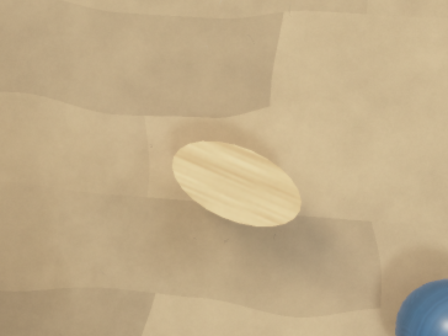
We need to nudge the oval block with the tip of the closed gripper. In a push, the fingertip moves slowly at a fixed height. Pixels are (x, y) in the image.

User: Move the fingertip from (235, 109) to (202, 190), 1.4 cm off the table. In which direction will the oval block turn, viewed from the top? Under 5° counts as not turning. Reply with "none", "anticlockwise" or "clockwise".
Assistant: anticlockwise
